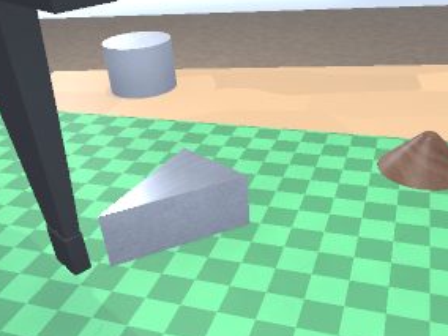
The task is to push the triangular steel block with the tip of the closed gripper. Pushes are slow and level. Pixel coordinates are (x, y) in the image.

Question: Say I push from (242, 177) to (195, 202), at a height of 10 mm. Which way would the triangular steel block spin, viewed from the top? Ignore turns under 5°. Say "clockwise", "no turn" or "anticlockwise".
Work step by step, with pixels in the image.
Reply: In the image, it goes mostly left.
The center of mass is at (182, 202). Projected to the push's height, it's at (183, 209).
The push's line passes through the center of mass.
Pushing left, through the center of mass, slides it with almost no turn.
Answer: no turn
